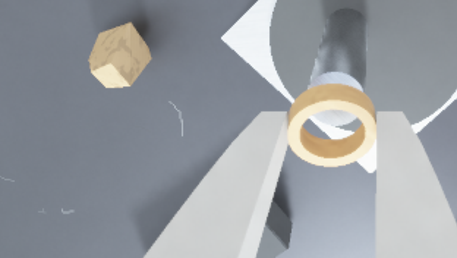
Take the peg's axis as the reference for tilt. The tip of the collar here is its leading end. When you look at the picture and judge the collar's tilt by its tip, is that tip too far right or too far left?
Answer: The tip is too far left.

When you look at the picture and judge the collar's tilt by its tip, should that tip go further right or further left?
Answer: The tip should go further right.

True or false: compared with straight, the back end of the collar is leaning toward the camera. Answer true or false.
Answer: false
